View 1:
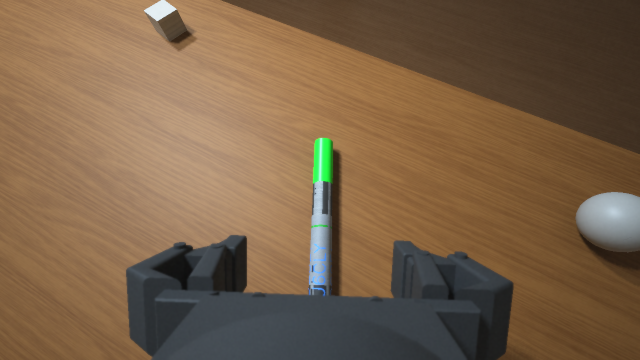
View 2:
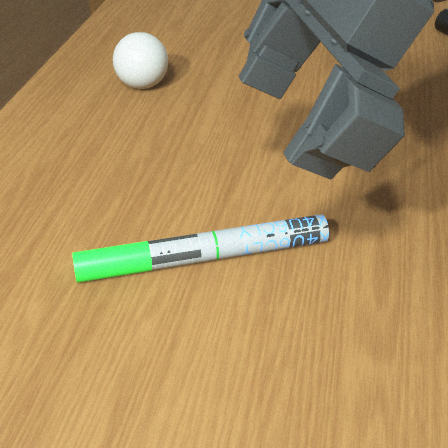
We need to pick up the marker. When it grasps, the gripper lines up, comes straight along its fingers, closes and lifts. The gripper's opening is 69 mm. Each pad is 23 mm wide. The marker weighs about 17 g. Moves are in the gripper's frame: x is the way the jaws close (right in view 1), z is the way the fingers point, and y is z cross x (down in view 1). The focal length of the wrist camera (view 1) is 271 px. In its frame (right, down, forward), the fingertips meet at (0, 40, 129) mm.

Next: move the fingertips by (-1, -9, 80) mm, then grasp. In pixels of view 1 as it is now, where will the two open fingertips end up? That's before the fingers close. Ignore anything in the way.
(275, 206) and (365, 209)

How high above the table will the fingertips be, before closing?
16 mm

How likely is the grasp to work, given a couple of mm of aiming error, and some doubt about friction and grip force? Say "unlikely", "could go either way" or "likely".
likely

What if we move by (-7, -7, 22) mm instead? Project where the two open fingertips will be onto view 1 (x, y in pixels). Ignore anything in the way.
(246, 231) and (370, 236)

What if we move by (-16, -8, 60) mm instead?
(249, 213) and (348, 216)

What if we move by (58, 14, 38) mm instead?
(358, 261) and (470, 265)

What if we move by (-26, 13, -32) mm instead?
(152, 327) and (339, 334)

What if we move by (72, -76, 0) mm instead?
(408, 102) and (566, 106)

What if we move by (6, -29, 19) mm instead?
(268, 195) and (397, 199)
